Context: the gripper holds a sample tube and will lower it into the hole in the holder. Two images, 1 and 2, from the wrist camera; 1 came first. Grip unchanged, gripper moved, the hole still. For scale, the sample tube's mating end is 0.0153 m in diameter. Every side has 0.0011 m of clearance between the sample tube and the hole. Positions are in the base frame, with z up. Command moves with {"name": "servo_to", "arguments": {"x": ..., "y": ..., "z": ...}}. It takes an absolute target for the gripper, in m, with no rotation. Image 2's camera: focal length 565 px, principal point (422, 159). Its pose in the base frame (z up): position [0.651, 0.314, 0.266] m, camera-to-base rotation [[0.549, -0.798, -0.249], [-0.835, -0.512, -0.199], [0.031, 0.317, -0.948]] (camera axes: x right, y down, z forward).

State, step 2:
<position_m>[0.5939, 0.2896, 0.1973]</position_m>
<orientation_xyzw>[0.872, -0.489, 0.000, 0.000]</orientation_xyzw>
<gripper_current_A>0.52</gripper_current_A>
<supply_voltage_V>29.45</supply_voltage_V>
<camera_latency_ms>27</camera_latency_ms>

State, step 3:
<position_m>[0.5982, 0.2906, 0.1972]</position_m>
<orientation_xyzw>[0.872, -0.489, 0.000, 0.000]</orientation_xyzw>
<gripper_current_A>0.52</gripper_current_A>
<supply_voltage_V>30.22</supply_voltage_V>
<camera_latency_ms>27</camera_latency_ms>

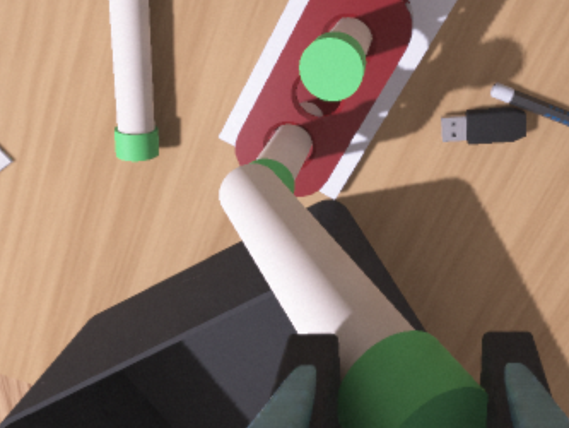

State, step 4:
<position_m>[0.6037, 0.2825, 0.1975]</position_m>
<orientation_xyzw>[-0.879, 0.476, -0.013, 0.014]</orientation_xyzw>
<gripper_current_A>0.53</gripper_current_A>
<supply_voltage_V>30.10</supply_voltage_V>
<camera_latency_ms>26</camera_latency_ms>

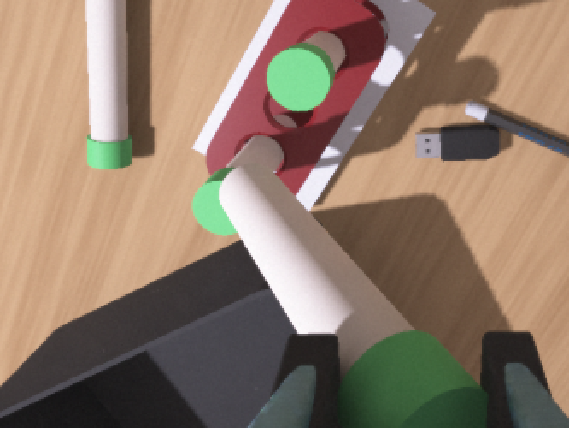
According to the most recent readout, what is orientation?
[-0.879, 0.476, -0.013, 0.014]
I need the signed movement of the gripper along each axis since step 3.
[0.0055, -0.0081, 0.0003]
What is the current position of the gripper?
[0.6037, 0.2825, 0.1975]
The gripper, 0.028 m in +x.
{"name": "servo_to", "arguments": {"x": 0.6317, "y": 0.2825, "z": 0.1975}}
